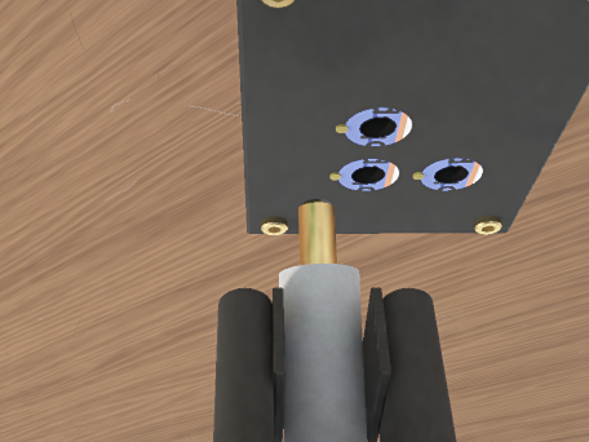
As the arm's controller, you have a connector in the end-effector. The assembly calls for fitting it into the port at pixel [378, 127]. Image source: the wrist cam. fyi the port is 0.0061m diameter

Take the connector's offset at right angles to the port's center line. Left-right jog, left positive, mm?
-10 mm
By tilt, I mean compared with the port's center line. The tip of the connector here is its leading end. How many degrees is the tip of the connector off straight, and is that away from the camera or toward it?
11°, toward the camera
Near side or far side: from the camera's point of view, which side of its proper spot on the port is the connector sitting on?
Near side
